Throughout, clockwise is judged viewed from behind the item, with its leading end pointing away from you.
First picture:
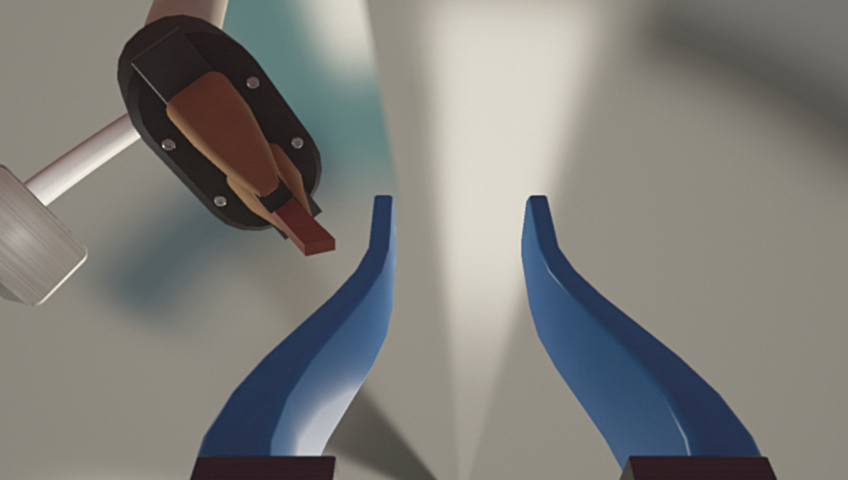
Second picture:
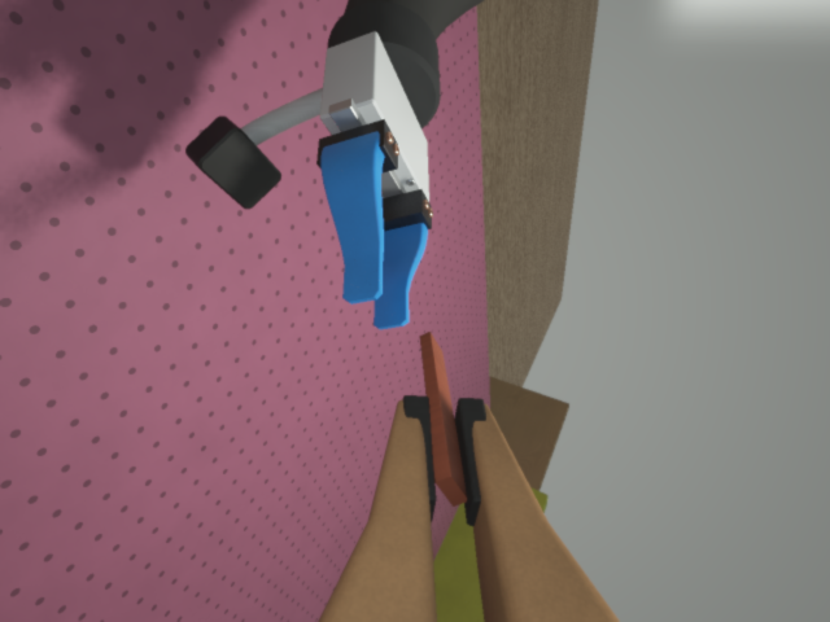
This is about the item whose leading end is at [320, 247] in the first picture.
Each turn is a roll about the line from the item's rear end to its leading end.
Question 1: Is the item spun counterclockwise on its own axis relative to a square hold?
Yes
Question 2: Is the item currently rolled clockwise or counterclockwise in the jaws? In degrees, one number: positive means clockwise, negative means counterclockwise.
-32
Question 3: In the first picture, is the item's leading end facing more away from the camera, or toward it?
Toward
